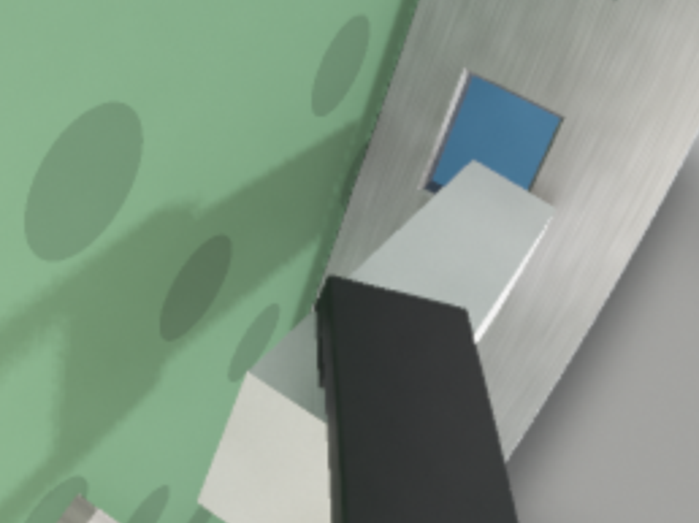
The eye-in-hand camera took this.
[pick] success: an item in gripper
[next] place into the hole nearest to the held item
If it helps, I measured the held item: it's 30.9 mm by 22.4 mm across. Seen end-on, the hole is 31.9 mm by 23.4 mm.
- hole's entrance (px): [487, 155]
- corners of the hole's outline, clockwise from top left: [466, 73], [559, 119], [505, 234], [421, 189]
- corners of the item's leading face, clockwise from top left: [473, 159], [556, 209], [498, 308], [422, 261]
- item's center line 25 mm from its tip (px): [452, 279]
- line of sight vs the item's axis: 28°
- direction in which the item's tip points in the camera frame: [0.50, -0.44, 0.75]
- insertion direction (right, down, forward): [0.50, -0.44, 0.75]
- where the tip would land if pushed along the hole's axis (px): [489, 232]
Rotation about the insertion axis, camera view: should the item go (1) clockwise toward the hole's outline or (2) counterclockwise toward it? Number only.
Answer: 2
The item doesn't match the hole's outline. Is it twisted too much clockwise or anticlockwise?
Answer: clockwise
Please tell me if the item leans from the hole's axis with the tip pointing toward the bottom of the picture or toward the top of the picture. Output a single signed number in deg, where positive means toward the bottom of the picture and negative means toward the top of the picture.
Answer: 0
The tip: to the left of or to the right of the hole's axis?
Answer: right
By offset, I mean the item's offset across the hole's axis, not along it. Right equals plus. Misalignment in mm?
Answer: 3 mm
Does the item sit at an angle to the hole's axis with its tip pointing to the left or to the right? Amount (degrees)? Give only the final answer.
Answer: 0°
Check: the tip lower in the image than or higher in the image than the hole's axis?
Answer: lower
